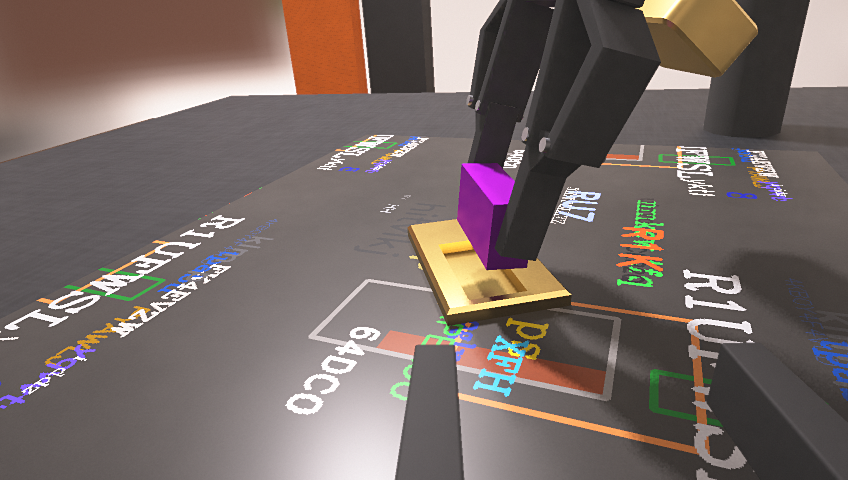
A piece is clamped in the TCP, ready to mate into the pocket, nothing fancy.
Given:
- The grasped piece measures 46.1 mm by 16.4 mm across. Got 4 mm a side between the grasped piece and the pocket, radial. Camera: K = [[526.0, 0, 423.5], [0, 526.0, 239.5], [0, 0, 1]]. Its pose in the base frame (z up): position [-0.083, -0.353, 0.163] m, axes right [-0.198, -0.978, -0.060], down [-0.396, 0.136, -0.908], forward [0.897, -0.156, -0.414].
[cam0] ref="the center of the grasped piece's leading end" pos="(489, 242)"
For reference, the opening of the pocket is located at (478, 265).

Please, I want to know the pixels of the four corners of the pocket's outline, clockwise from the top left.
(438, 244), (486, 237), (527, 290), (468, 300)
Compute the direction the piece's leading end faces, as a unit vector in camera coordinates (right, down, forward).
[-0.05, 0.89, 0.45]
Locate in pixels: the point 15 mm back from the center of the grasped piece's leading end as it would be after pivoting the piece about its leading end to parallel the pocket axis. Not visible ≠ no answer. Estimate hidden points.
(488, 209)
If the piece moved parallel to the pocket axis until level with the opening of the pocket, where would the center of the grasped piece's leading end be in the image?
(489, 270)
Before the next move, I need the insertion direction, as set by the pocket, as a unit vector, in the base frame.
[0.00, 0.00, -1.00]
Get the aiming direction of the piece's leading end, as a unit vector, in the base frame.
[0.06, 0.10, -0.99]
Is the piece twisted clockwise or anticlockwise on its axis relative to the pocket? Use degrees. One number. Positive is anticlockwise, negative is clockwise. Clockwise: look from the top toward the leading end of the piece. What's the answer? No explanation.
-1
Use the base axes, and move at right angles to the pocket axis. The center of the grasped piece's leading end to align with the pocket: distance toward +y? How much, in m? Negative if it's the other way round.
0.003
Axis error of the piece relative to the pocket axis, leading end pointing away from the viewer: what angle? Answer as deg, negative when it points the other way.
1
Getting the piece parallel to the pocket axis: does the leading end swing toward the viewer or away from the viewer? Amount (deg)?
1° toward
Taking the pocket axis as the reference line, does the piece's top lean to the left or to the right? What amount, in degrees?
6° right
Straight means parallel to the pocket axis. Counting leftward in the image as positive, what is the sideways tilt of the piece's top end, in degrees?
-6°
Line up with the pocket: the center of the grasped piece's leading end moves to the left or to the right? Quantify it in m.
0.005 m left
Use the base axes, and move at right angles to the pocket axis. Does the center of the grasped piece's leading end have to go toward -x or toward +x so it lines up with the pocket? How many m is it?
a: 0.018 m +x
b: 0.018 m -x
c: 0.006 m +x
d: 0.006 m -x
c
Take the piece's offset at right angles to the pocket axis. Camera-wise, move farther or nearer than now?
Farther
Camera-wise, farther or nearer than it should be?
Nearer
